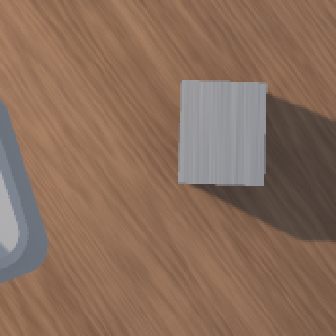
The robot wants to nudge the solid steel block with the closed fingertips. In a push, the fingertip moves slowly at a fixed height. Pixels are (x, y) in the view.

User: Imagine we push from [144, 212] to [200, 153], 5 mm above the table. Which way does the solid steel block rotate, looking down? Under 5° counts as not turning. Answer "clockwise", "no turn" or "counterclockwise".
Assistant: no turn
